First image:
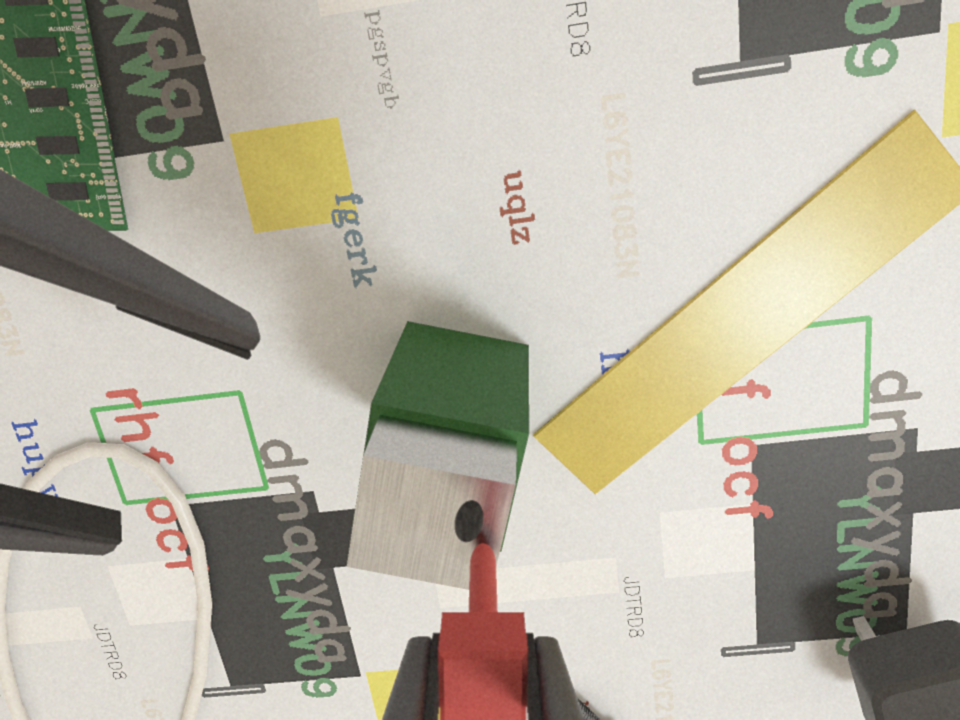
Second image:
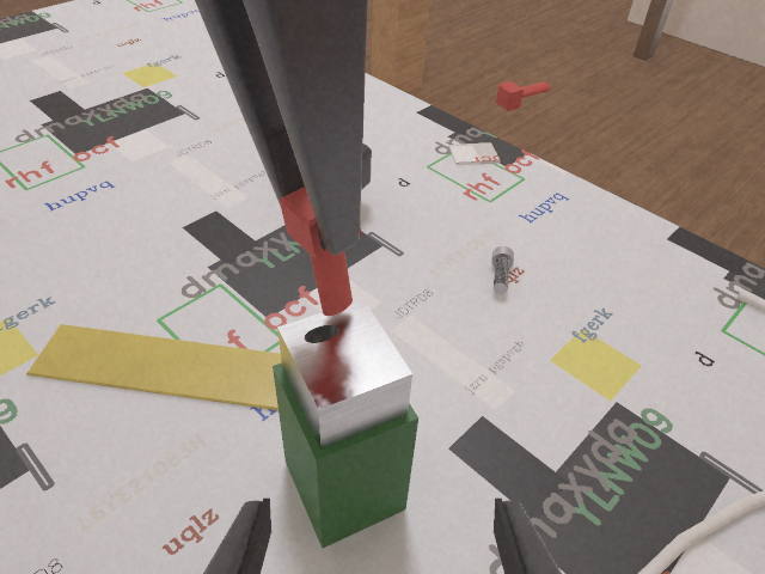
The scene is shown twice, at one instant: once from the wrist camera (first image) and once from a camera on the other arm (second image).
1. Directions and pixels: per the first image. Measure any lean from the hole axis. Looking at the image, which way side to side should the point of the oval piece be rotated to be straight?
Right
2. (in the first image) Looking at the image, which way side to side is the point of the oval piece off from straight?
Left
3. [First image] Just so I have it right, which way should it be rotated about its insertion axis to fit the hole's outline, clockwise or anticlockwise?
Clockwise
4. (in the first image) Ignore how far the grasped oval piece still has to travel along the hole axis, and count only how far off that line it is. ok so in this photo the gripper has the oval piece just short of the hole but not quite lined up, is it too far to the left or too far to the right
too far to the right
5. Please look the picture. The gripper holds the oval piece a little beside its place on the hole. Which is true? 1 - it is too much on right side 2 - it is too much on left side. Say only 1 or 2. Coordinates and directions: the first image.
1
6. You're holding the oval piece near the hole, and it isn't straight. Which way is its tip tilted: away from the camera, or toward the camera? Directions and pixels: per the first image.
away
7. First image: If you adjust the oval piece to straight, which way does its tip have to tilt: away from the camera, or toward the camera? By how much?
Toward the camera, 6 degrees
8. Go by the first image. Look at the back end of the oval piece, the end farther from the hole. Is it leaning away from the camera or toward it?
Toward it
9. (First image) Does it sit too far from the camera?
Yes.
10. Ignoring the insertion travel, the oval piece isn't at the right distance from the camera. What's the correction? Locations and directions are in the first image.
Bring it closer to the camera.
